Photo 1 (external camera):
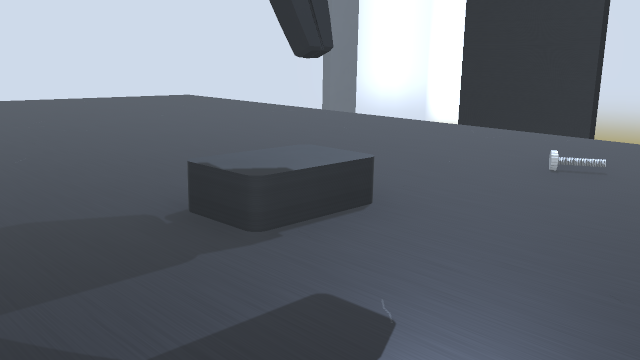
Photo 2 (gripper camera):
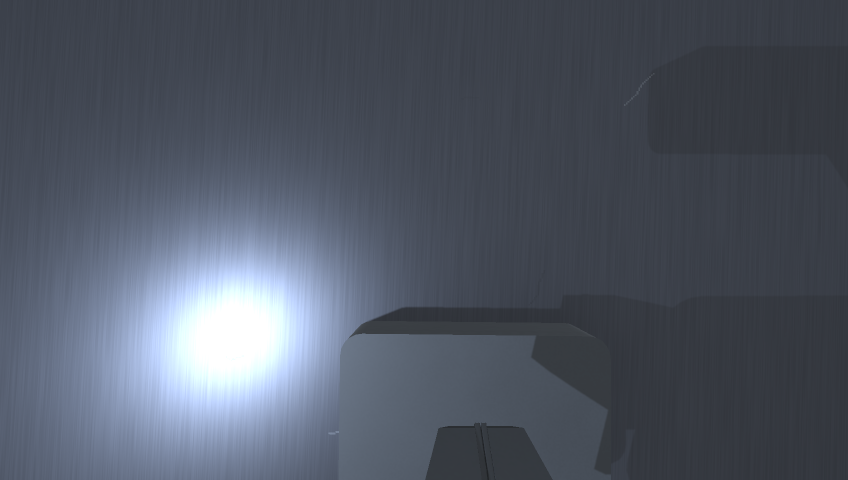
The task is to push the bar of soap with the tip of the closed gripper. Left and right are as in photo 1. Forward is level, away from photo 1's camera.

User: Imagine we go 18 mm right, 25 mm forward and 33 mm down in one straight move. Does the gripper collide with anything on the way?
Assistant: No.
